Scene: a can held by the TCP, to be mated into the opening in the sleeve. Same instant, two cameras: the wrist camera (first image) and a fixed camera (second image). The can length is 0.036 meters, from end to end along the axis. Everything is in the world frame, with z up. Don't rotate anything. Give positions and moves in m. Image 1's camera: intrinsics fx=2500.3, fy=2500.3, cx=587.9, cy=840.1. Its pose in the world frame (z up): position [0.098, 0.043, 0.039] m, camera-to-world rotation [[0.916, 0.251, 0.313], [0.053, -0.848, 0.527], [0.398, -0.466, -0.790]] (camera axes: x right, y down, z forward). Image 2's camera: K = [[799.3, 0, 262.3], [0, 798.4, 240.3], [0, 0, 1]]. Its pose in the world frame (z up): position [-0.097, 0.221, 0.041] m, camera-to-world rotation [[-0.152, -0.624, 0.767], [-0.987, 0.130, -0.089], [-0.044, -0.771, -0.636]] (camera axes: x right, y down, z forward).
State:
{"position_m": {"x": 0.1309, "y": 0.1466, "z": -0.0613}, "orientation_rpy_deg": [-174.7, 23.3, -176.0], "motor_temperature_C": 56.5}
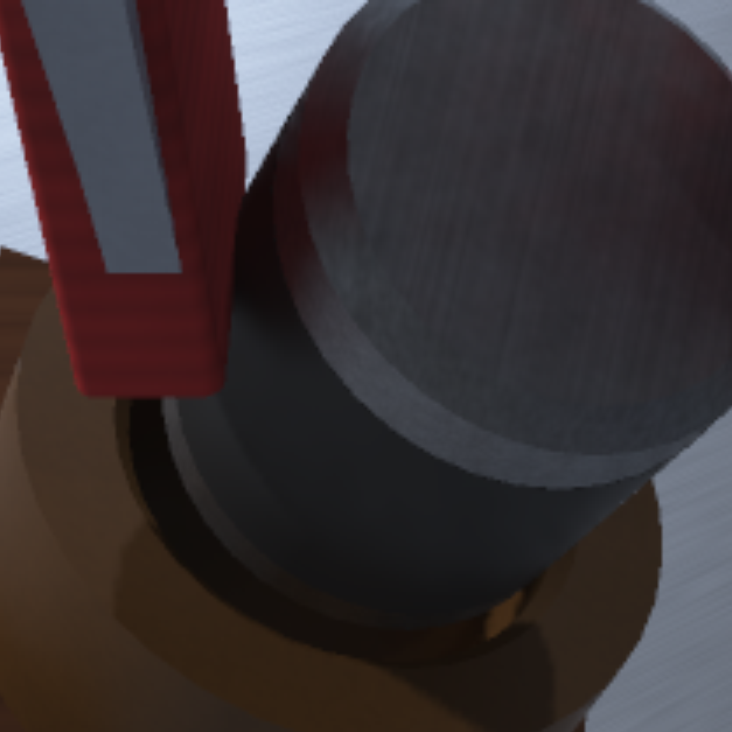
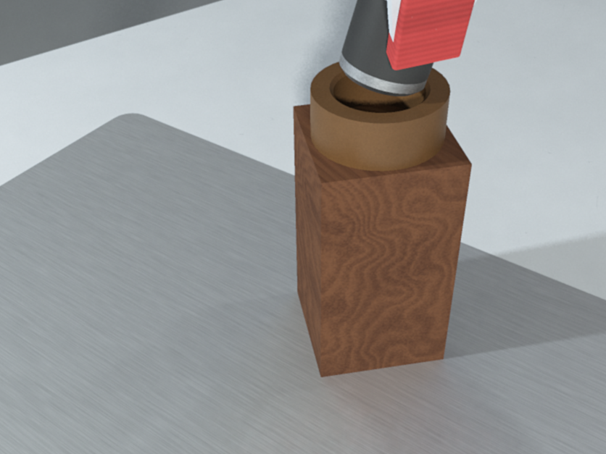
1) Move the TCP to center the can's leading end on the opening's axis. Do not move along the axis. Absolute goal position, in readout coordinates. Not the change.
{"x": 0.1309, "y": 0.1466, "z": -0.0613}
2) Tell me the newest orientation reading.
[-174.7, 23.3, -176.0]
